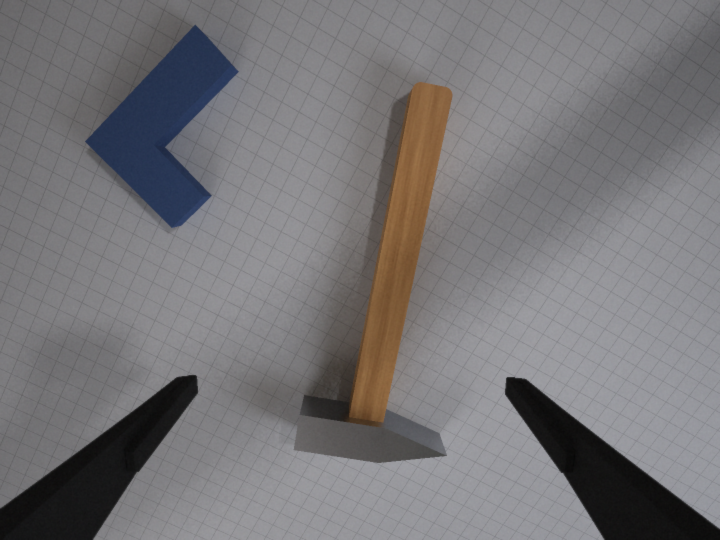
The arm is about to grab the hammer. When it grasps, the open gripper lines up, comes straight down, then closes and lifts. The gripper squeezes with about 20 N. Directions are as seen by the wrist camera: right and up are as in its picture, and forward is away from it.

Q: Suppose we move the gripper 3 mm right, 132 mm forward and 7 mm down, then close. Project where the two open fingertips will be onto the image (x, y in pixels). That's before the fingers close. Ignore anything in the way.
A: (291, 334) and (431, 335)

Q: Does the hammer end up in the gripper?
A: Yes
